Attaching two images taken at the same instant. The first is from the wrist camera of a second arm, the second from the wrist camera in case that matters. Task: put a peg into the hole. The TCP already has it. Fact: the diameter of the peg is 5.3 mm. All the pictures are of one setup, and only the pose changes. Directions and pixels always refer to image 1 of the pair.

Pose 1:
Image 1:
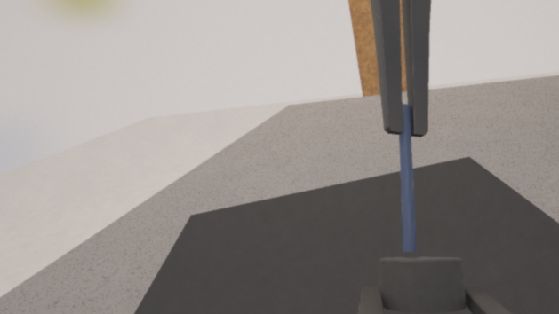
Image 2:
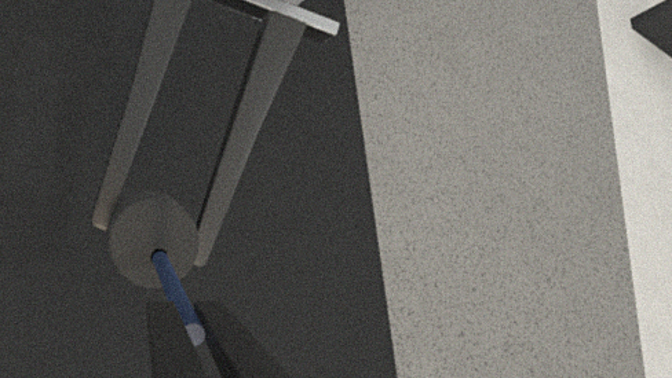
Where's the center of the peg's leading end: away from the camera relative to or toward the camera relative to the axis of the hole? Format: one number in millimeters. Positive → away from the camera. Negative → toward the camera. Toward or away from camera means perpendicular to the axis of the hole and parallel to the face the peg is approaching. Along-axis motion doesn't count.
0.0
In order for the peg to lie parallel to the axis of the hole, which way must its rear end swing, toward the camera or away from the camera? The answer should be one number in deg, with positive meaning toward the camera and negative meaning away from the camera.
0
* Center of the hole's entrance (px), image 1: (410, 258)
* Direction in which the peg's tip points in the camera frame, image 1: [0.01, 0.97, -0.24]

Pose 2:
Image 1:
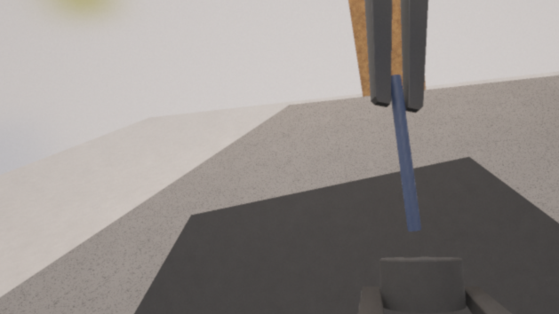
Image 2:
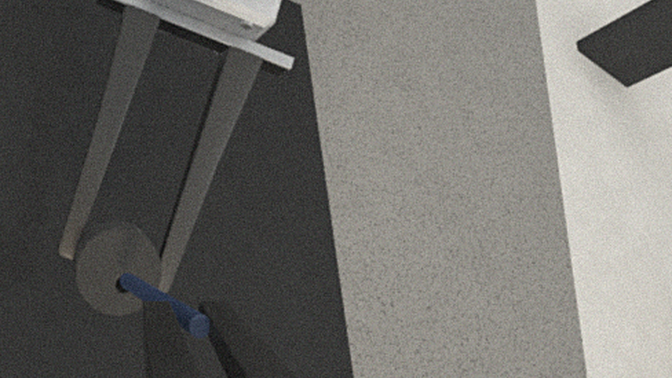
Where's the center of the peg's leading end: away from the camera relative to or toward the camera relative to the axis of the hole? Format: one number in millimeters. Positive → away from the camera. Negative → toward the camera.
-4.3
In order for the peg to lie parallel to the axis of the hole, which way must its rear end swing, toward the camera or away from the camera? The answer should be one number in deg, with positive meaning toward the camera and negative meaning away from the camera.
-10
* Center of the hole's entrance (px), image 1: (410, 258)
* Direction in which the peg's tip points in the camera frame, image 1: [0.12, 0.99, -0.08]
